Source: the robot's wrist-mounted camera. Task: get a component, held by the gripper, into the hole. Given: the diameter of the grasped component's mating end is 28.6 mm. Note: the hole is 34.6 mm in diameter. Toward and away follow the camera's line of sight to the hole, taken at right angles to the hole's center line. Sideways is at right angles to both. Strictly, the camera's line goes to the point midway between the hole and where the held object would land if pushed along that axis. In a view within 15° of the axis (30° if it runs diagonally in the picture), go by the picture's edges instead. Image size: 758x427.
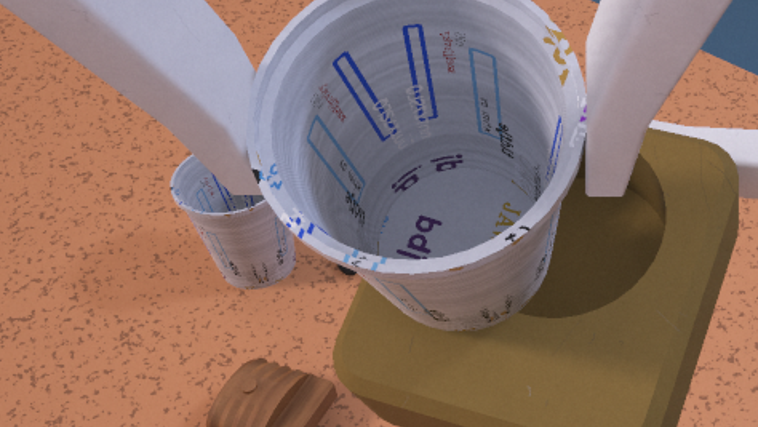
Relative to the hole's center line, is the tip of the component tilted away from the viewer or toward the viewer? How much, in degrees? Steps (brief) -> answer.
Tip at (462, 246)
30 mm back along its center line: (433, 162)
If it were straight, that would be at (407, 148)
The difference has a component of 22.1 px toward the viewer
At about 6.32 px/mm, that's 22.1 / 6.32 = 3.5 mm
Its rear end leans asin(3.5 / 30) = 7° that way, so its tip points away from the viewer
Answer: 7 degrees away
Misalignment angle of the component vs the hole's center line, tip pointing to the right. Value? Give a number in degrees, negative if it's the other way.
-5
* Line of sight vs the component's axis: 23 degrees
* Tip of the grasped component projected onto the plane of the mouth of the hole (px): (465, 252)
